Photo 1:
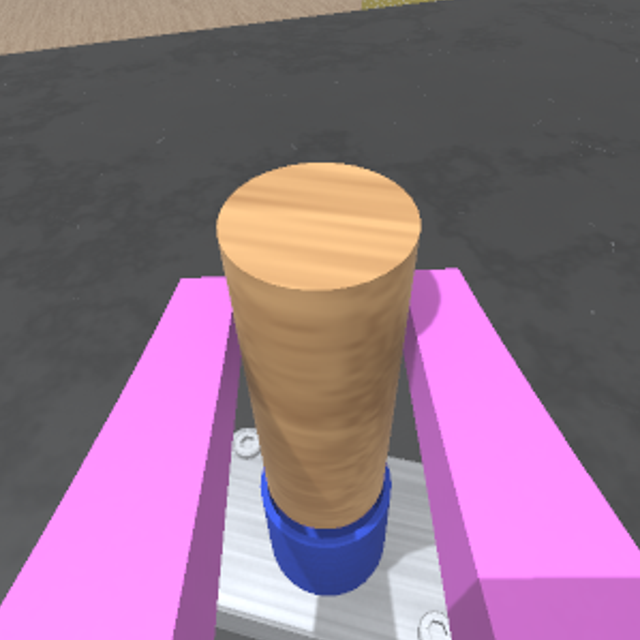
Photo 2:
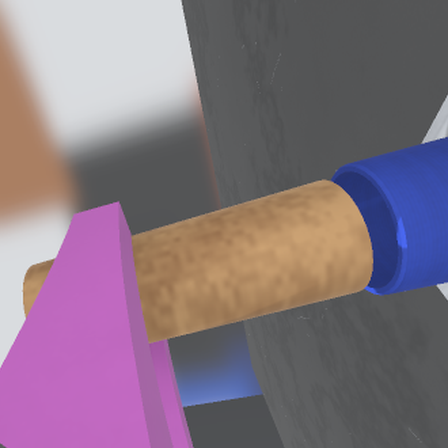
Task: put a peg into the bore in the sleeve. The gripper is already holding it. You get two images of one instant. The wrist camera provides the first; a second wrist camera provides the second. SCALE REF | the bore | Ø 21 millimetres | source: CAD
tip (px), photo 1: (325, 467)
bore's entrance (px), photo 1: (325, 478)
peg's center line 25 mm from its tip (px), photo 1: (322, 385)
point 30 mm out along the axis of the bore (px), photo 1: (321, 372)
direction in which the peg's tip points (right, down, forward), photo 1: [0.03, 0.72, 0.69]
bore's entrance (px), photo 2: (357, 230)
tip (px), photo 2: (334, 236)
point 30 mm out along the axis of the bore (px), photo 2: (188, 269)
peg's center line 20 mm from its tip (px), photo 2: (222, 266)
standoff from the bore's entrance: 4 mm
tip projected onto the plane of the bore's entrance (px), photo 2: (357, 230)
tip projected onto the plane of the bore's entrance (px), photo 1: (325, 478)
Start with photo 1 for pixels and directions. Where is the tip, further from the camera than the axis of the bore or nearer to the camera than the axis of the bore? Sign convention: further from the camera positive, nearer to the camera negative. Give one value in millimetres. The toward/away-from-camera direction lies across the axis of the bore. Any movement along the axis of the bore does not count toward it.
0
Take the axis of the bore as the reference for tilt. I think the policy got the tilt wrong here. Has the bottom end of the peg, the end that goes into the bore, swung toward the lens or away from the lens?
away
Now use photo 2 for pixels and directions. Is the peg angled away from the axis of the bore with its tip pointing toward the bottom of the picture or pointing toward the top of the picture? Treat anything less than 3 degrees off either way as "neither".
neither
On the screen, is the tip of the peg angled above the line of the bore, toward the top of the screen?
Yes
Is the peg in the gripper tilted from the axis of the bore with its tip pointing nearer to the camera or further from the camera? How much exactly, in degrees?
3 degrees further
